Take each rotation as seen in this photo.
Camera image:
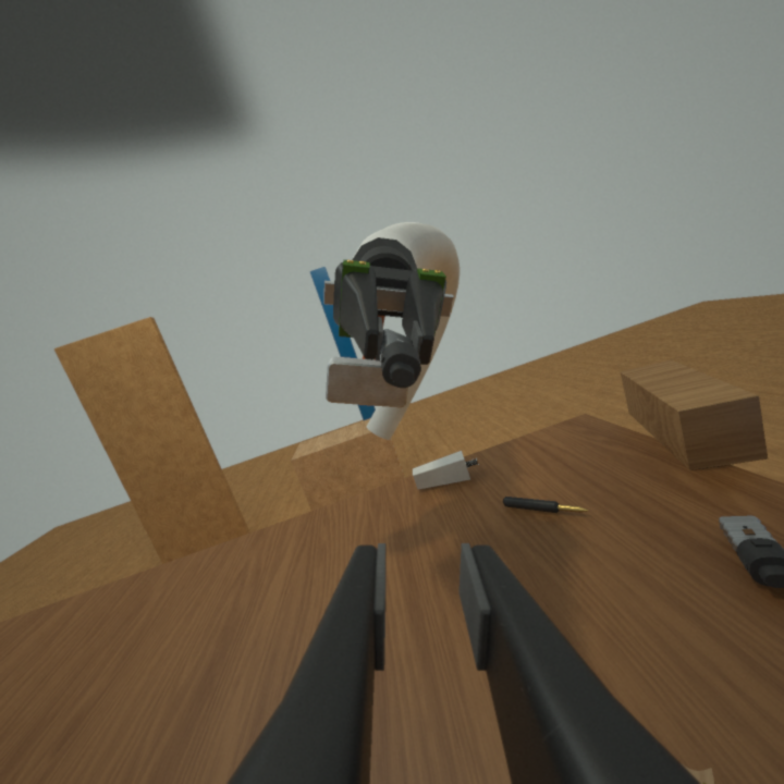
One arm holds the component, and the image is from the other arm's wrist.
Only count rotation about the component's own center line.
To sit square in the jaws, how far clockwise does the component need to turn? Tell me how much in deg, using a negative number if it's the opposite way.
-17
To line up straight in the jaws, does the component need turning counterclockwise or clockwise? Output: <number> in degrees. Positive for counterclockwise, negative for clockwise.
+17
